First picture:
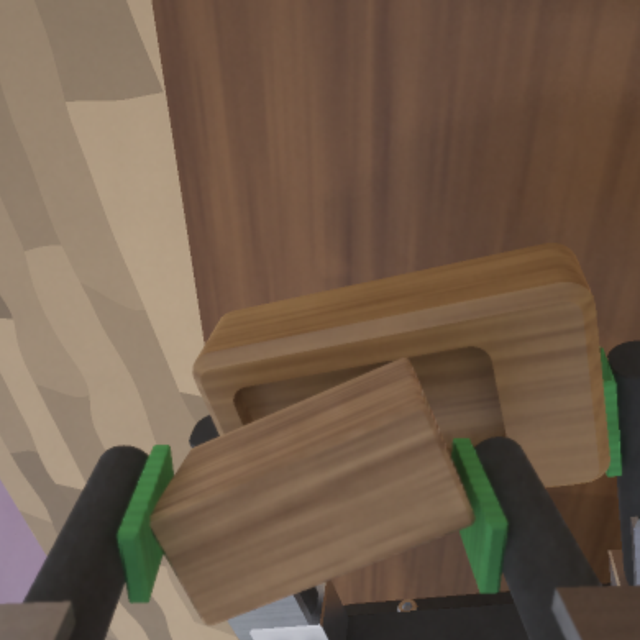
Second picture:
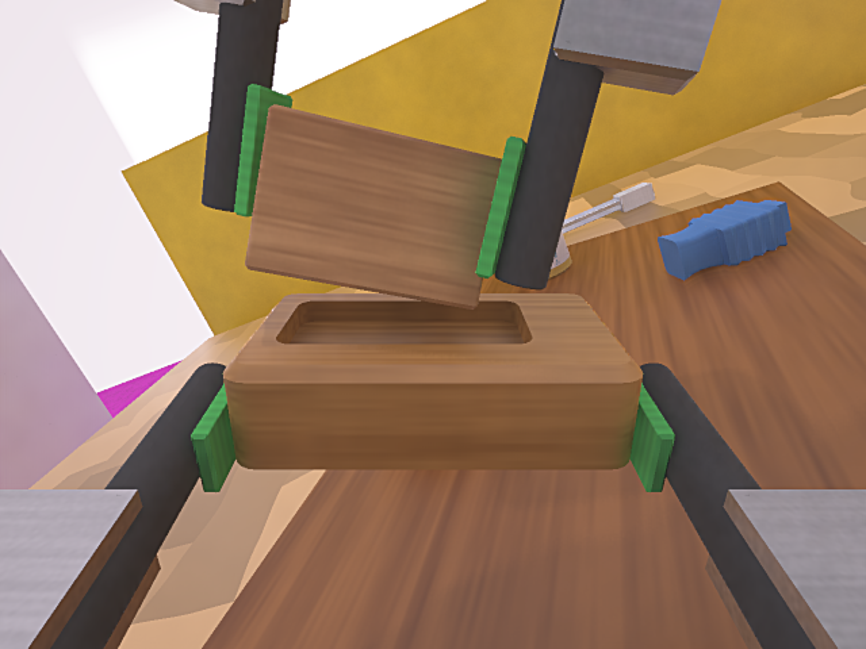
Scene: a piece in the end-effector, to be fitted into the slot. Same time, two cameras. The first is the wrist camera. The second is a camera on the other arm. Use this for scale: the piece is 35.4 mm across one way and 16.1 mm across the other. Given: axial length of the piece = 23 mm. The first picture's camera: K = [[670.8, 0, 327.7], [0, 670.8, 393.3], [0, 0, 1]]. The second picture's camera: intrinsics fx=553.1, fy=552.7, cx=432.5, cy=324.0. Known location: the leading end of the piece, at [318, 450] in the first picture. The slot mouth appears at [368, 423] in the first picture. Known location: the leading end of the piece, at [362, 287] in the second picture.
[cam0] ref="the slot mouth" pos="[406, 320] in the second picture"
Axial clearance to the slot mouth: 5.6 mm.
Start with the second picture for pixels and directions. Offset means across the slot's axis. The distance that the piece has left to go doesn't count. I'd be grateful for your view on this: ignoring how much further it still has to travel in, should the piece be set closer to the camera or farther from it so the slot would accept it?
closer
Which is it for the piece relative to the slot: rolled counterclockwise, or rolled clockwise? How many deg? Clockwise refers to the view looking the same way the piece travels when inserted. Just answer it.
counterclockwise, 9°
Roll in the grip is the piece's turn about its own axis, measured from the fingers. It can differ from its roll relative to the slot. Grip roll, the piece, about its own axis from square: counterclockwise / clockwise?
counterclockwise
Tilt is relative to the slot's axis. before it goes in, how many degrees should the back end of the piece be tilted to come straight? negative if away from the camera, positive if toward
+14°
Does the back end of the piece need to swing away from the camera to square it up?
No
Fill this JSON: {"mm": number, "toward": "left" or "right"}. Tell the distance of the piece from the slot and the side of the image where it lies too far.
{"mm": 7, "toward": "left"}
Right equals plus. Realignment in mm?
7 mm
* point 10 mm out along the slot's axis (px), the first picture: [361, 464]
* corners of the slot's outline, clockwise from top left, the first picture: [227, 390], [488, 342], [510, 456], [270, 488]
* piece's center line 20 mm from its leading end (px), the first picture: [310, 510]
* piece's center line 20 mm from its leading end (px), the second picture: [384, 163]
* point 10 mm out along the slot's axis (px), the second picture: [405, 261]
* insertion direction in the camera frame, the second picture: [0.00, 0.93, 0.36]
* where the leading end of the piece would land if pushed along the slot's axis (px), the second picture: [364, 319]
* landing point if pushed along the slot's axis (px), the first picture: [323, 428]
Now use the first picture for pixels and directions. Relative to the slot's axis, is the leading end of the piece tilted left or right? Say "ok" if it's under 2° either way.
left
